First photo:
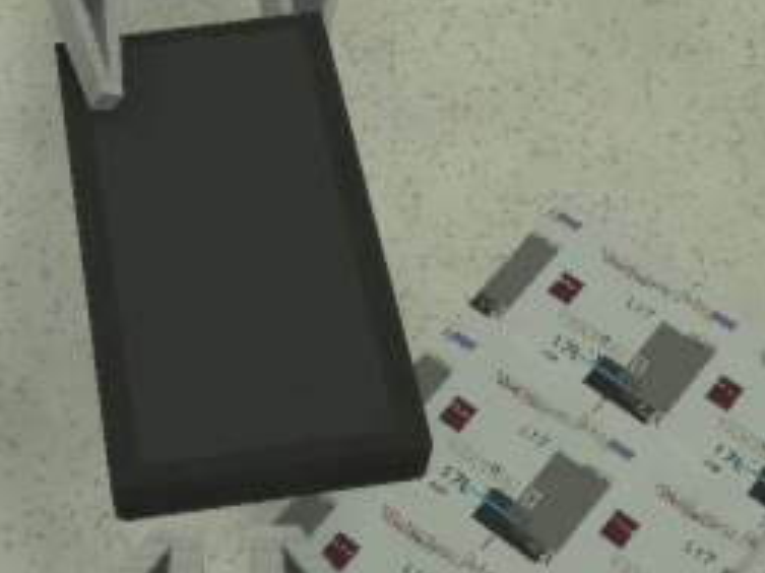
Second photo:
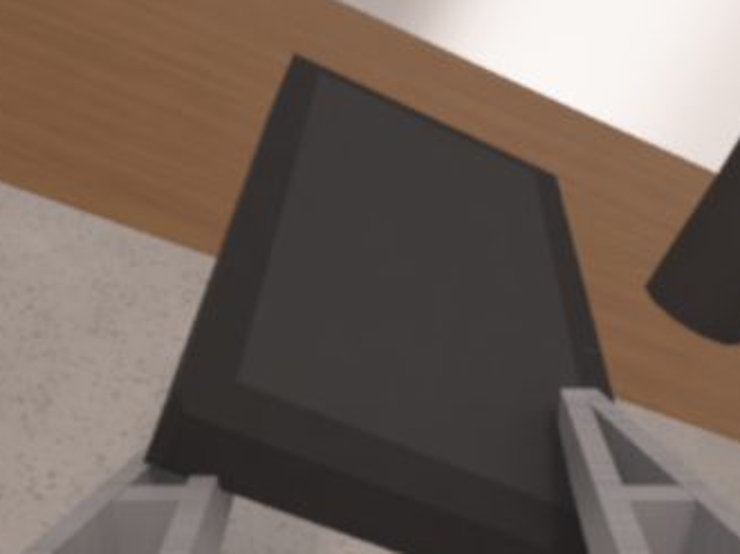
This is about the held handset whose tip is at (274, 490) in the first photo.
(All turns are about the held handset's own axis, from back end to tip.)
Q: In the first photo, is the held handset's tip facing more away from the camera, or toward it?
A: toward
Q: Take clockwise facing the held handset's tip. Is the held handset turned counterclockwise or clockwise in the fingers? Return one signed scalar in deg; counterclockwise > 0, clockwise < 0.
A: 25.7
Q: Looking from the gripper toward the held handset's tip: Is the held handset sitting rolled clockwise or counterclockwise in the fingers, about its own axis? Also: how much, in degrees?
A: clockwise, 25.7°
